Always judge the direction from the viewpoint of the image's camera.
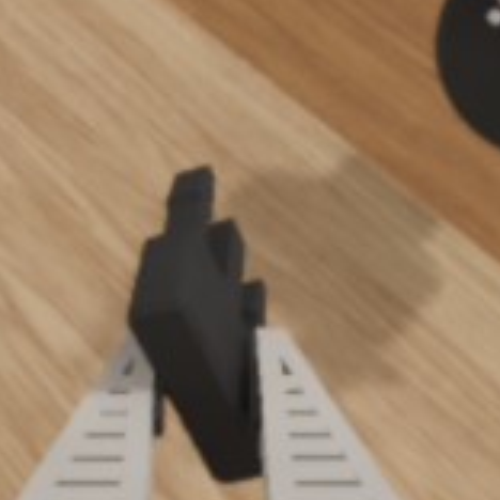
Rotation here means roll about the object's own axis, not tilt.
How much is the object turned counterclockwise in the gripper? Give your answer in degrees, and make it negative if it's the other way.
21
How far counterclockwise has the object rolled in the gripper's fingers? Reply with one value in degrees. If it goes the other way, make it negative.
21
